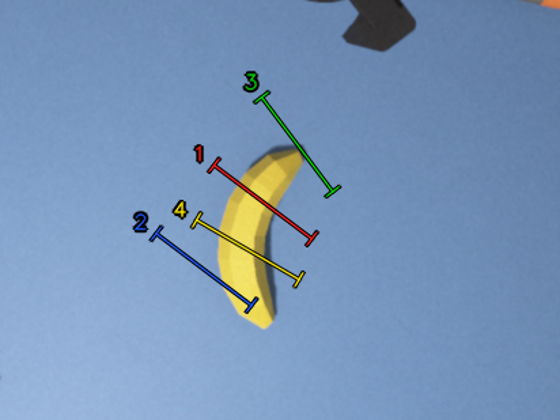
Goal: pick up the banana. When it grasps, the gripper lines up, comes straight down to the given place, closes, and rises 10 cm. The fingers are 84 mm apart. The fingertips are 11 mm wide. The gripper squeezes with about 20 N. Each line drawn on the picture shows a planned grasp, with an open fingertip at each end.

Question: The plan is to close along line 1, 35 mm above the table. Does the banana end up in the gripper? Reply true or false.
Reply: false
